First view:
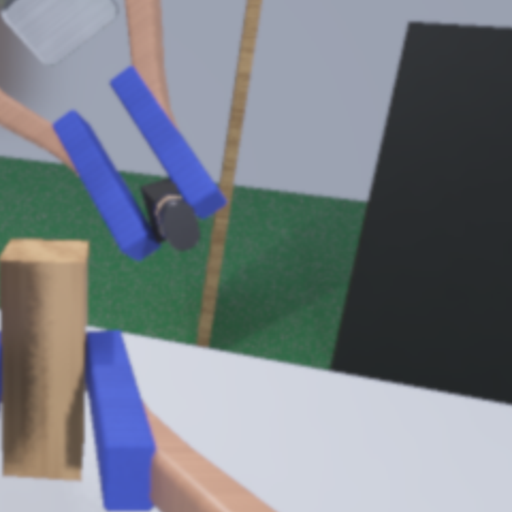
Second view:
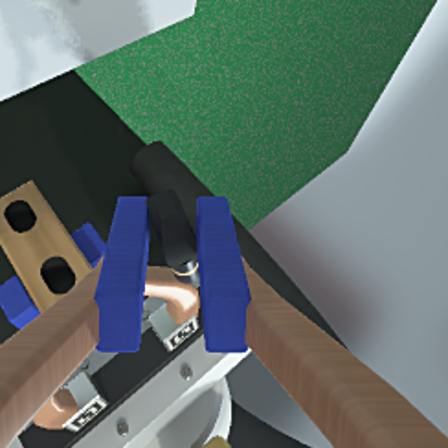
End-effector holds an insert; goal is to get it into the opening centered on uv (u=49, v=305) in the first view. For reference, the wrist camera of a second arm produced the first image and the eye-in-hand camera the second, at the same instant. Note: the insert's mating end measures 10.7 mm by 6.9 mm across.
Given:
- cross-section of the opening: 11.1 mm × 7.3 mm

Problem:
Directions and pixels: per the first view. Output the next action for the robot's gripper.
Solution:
Tilt the insert's back end 6° to the right, pivoting on its tip. Turn it 17° anticlockwise, as seen from its back end. Move the insert 27 mm to the left and 17 mm further from the camera. Then slide it straight in.
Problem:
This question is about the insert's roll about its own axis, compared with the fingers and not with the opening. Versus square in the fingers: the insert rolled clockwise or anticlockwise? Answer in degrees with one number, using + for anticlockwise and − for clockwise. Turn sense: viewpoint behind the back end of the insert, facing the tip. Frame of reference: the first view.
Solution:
20
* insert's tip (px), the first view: (181, 226)
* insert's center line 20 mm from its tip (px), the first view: (164, 209)
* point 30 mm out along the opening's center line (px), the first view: (61, 264)
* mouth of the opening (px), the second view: (57, 275)
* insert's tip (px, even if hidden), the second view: (184, 264)
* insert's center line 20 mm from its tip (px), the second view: (172, 228)
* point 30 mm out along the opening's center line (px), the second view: (29, 215)
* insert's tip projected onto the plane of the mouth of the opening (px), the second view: (185, 265)
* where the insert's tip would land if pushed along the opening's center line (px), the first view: (182, 227)
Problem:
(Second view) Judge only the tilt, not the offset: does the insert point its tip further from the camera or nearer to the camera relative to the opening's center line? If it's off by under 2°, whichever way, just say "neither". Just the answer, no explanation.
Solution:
neither
